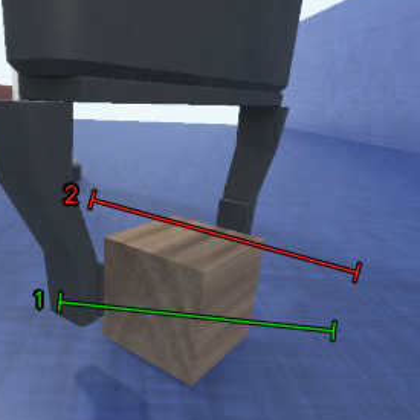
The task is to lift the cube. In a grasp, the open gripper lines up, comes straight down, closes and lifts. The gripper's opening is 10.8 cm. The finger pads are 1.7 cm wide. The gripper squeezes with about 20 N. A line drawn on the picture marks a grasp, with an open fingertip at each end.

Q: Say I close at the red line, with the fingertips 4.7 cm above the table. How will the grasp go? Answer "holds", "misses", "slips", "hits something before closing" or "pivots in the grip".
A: misses
